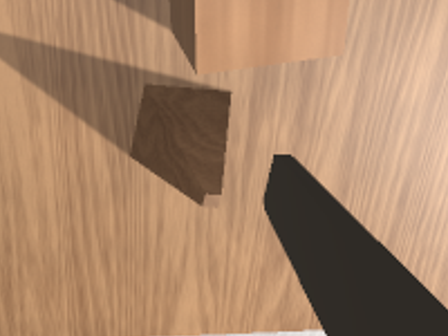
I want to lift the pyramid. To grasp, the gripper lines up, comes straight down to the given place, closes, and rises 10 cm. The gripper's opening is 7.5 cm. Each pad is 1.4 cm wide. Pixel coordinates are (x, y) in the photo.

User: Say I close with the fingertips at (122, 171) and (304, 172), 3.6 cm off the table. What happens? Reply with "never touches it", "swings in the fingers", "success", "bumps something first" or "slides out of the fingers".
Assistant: success
